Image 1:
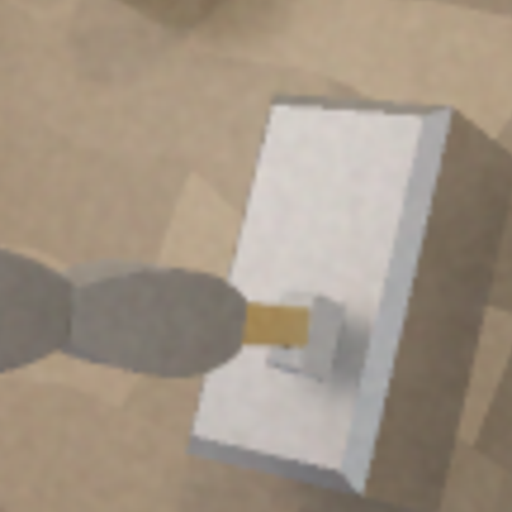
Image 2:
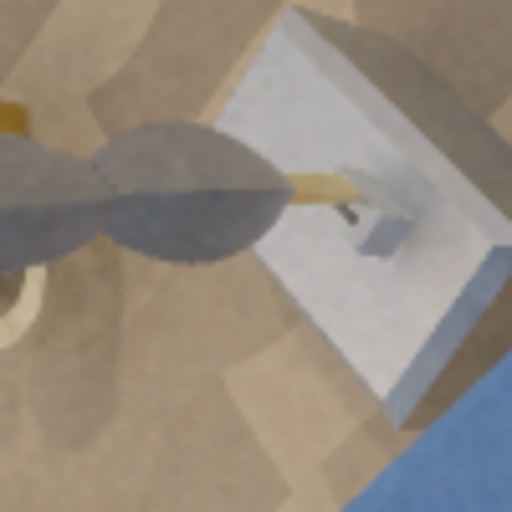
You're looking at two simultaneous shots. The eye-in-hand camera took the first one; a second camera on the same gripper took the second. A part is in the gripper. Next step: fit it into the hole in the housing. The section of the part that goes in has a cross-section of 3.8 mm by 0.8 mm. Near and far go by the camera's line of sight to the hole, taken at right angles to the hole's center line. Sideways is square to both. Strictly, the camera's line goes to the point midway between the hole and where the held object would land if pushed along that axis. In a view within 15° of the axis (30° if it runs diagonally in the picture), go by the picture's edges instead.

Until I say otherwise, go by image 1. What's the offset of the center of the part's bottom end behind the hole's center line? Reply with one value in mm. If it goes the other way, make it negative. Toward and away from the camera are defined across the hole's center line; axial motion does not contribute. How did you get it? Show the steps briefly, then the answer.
Image 1: leading end at [305, 327], hole at [290, 328]
Image 2: leading end at [349, 187], hole at [342, 208]
Let g be the gap along the axis, d the offset away from image 1's camera, and s the offset downward in image 1
s ≈ -0.6 mm
In image 1 it looks -1.3 mm out along the axis: 0.56 g + 0.83 d = -1.3
In image 2 it looks -1.8 mm across the axis (down is positive): 0.77 d + 0.64 s = -1.8
Solving: g = 0.4 mm, d = -1.8 mm
Answer: -1.8
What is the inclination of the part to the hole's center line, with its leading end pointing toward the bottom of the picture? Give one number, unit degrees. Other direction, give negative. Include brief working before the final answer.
Leading end at [305, 327]
30 mm back along its center line: [70, 313]
If it were straight, that would be at [93, 242]
The difference has a component of 74.6 px toward the bottom of the picture
At about 13.83 px/mm, that's 74.6 / 13.83 = 5.4 mm
Its rear end leans asin(5.4 / 30) = 10° that way, so its leading end points toward the top of the picture
Answer: -10
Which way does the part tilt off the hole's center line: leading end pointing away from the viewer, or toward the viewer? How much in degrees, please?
0°
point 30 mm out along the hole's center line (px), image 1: [77, 245]
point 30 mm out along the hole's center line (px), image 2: [68, 163]
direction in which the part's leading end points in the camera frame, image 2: [0.52, -0.11, 0.85]
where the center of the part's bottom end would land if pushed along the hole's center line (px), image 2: [352, 188]
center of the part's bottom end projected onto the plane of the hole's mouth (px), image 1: [308, 328]
